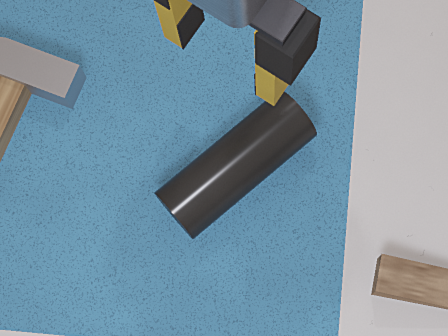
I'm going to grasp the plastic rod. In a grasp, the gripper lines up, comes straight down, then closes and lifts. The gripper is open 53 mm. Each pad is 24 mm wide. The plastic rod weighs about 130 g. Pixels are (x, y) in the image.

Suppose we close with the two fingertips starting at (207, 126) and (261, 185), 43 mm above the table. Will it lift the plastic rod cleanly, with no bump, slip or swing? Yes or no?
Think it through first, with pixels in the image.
Way in: clear.
Between the pads: nothing. They close 2 mm short of it.
Answer: No
